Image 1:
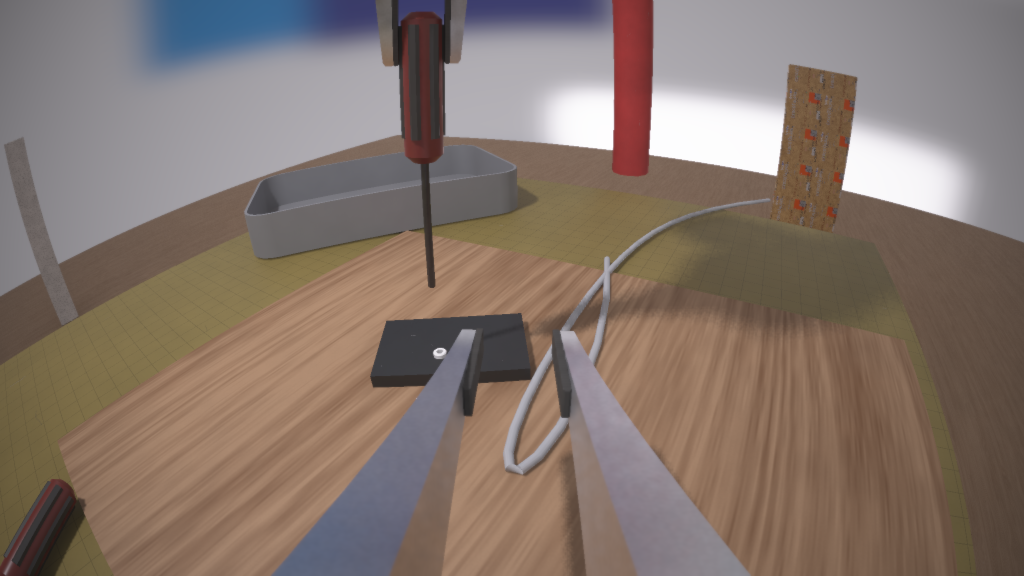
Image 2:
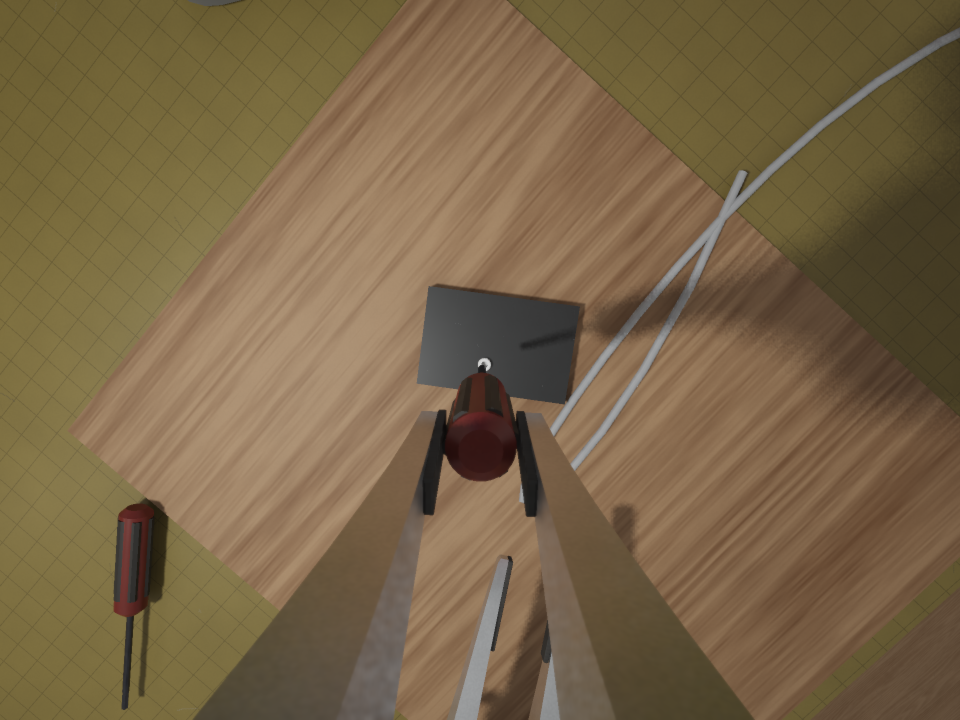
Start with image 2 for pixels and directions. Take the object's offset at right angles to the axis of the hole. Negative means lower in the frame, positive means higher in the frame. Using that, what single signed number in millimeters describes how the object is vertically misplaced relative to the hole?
+3 mm
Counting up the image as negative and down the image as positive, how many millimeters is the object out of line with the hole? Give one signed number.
-3 mm
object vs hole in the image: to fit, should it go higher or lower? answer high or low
low
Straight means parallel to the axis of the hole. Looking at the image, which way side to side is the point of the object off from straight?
Left
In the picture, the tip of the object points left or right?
left
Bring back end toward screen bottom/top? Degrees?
Toward screen top, 2°
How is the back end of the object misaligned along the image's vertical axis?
Tilted down
